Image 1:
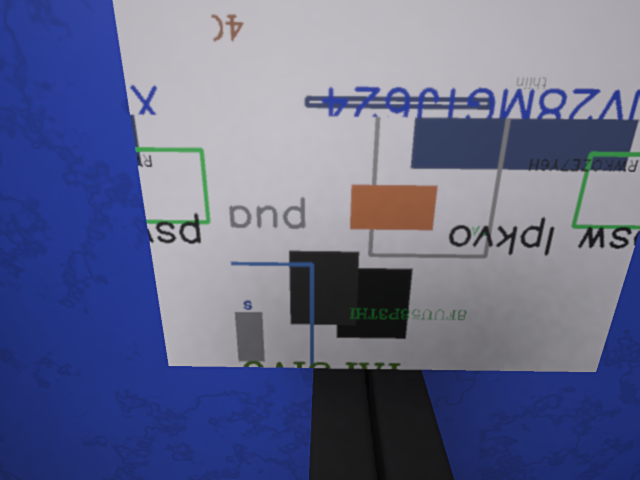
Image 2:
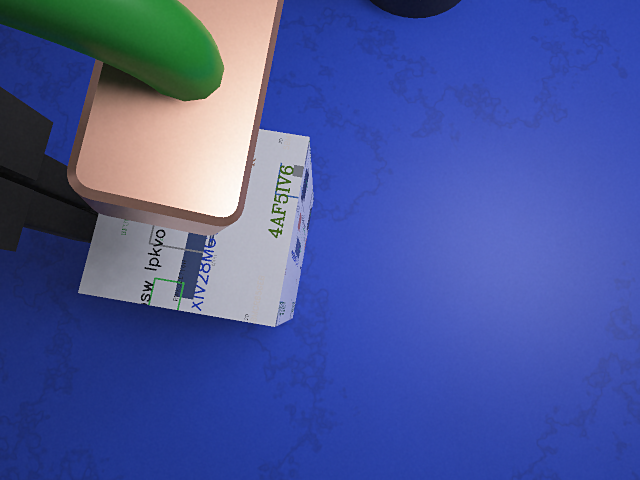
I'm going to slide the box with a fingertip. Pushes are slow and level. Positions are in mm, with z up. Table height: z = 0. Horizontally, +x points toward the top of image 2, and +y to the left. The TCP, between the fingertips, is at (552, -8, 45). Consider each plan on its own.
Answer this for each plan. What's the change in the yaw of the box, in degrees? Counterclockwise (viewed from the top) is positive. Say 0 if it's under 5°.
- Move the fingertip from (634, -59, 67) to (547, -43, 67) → 43
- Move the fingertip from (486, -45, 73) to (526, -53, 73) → -19
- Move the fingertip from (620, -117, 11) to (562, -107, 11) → -19
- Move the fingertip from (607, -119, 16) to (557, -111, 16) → -27
